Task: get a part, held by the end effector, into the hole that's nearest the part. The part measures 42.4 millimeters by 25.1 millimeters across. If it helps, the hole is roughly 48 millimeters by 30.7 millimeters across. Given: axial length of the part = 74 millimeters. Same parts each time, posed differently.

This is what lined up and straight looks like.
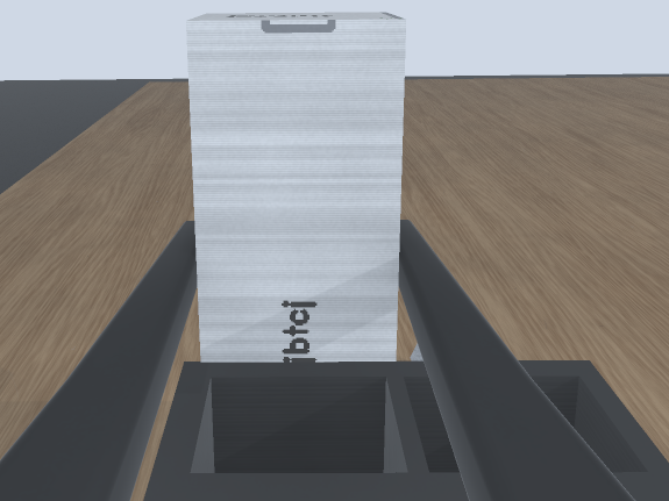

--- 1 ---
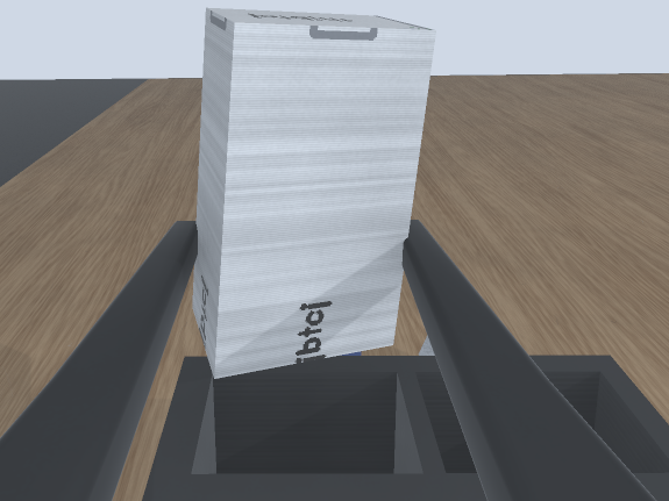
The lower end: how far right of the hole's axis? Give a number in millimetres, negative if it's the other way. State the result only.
-3.6
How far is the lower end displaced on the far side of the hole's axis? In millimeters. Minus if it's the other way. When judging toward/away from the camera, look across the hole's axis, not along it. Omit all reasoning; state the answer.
7.3
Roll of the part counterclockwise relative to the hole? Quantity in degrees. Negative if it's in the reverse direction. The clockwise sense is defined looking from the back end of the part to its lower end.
21
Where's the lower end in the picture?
(289, 325)
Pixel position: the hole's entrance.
(305, 417)
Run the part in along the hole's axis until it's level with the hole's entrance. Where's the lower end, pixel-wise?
(290, 394)

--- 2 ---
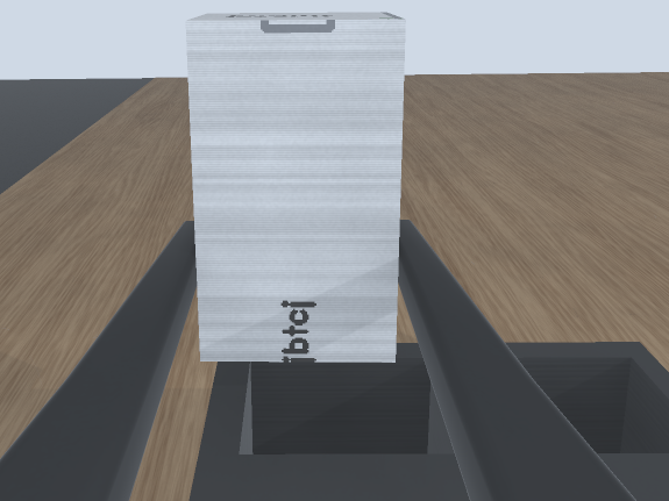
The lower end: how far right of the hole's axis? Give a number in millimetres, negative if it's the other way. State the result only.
-11.5
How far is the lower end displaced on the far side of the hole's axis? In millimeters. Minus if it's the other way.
2.9
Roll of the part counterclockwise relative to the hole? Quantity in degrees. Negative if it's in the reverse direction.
-1
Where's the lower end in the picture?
(298, 327)
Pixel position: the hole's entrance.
(346, 400)
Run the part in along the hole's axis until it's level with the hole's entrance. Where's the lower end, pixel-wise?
(298, 390)

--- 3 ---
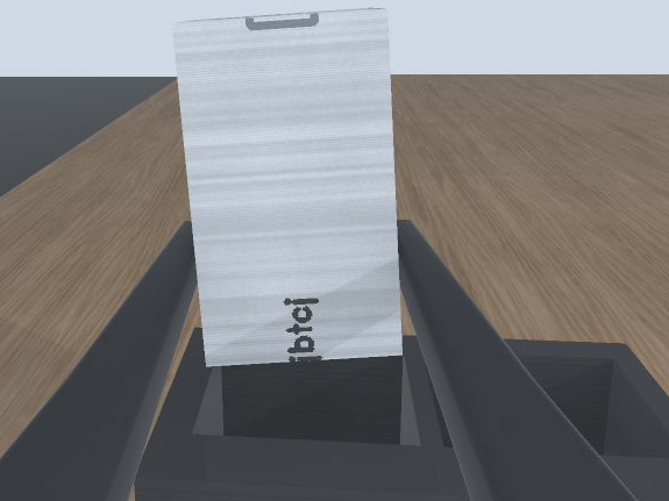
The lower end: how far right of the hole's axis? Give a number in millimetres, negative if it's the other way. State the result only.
-1.0
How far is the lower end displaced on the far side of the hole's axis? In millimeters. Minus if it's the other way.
3.1
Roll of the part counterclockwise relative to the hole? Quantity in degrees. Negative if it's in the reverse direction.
4
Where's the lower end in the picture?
(303, 328)
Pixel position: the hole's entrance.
(308, 387)
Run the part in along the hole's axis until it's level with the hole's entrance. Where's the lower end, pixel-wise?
(303, 378)

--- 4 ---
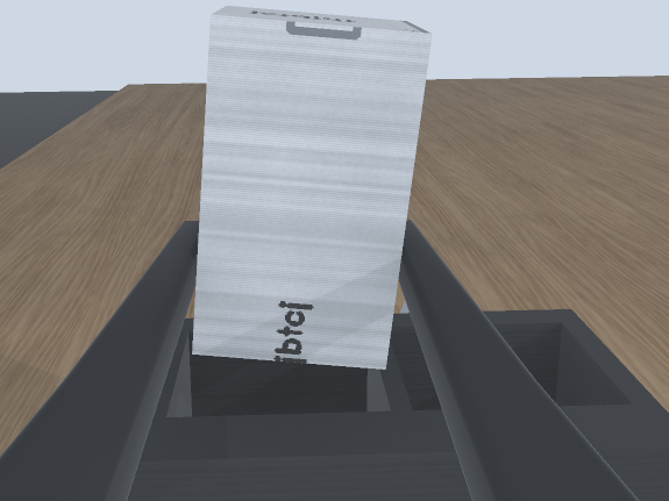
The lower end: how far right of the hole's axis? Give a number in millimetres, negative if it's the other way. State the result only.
2.7
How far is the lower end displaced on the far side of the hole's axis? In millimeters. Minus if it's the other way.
1.1
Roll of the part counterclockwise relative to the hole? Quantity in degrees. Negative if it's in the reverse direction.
-2
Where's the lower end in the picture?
(289, 326)
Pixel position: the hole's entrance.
(278, 367)
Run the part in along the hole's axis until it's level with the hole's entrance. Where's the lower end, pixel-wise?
(290, 363)

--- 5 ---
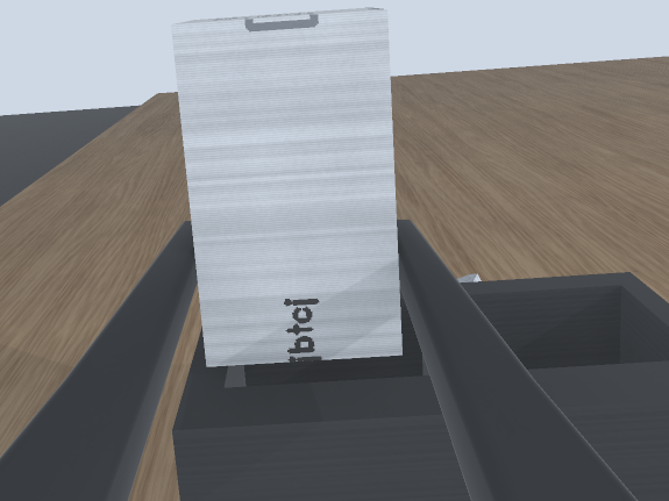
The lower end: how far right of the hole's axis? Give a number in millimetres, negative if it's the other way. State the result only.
-6.8
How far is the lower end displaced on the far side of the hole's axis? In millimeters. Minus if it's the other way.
0.3
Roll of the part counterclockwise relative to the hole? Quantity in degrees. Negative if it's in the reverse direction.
0
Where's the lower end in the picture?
(303, 327)
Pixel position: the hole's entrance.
(332, 337)
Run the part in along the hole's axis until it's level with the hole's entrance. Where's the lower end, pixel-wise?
(304, 339)

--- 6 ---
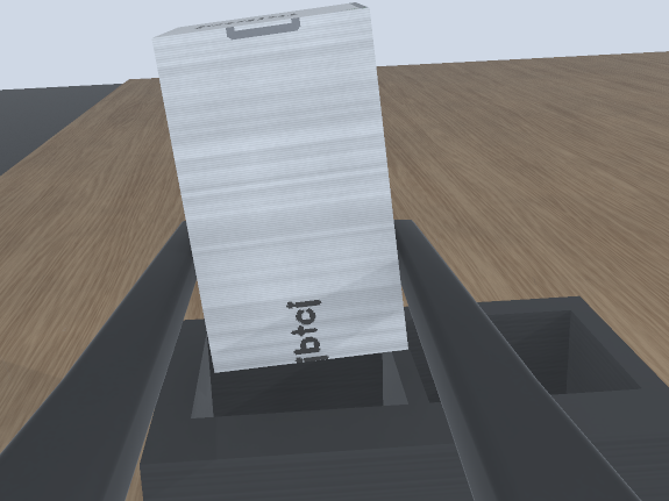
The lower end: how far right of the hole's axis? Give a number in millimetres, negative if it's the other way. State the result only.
3.4
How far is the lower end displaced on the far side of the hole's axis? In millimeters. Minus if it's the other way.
-2.4
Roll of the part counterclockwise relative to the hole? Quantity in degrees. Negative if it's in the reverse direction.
-2
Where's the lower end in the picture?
(309, 326)
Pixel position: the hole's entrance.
(297, 364)
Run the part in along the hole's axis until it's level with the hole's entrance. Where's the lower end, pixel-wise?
(311, 370)

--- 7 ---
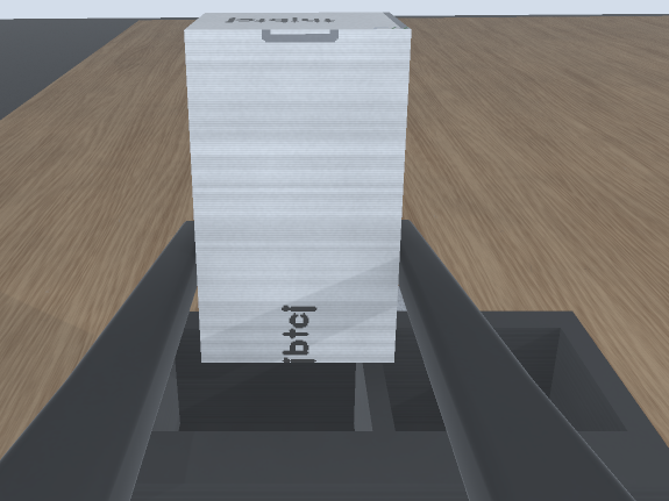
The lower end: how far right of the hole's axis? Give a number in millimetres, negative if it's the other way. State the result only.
8.8
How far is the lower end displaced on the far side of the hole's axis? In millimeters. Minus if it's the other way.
6.7
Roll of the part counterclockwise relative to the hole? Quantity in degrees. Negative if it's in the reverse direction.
0
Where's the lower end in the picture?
(297, 325)
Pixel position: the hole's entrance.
(261, 373)
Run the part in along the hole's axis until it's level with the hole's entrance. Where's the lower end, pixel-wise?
(297, 351)
